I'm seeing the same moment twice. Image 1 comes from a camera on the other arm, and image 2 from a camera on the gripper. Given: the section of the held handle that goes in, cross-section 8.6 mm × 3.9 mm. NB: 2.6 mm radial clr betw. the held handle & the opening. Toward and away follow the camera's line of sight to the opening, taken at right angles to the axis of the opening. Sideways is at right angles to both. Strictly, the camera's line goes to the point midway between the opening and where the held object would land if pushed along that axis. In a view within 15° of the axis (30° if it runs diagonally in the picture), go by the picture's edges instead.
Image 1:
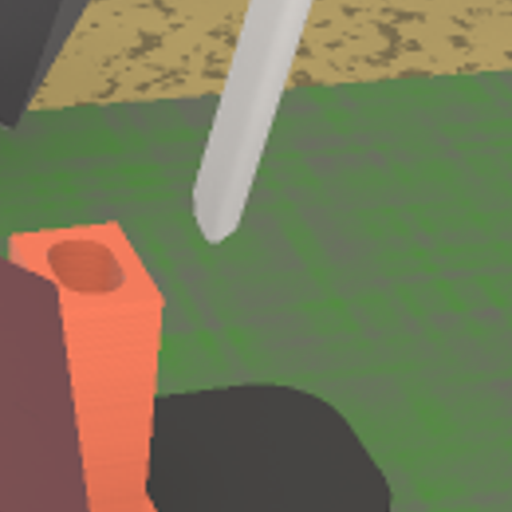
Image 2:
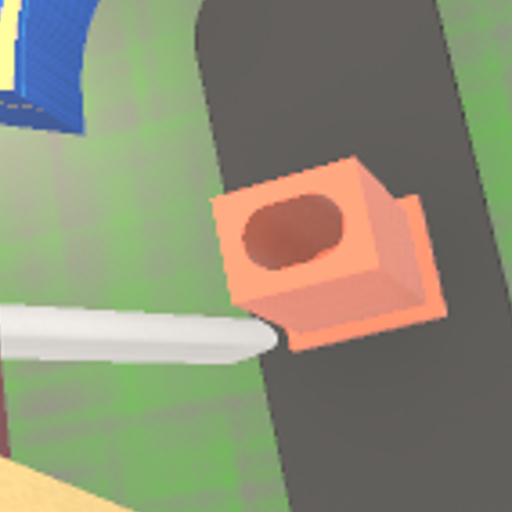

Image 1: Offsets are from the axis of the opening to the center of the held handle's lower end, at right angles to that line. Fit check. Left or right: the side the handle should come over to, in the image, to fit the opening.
Left
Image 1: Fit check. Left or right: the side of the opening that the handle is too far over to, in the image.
Right
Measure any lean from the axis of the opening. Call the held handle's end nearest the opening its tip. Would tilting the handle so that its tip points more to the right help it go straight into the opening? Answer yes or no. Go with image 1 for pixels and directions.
yes
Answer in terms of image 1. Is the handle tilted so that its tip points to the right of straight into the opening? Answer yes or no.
no
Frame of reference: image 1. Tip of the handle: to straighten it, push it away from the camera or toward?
Toward
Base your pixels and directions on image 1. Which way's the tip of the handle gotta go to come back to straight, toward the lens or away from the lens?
Toward
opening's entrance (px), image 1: [85, 266]
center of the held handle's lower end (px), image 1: [209, 227]
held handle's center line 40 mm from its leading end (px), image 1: [279, 7]
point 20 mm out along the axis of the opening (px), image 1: [94, 132]
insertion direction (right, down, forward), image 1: [-0.02, 0.80, 0.61]
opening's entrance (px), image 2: [292, 231]
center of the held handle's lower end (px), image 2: [261, 342]
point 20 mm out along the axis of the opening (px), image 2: [249, 201]
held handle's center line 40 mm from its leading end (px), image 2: [41, 333]
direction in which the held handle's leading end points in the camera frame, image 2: [0.74, 0.03, 0.67]
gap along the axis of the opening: 7 mm
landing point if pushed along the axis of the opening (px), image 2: [276, 348]
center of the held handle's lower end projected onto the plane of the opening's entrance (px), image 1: [204, 274]
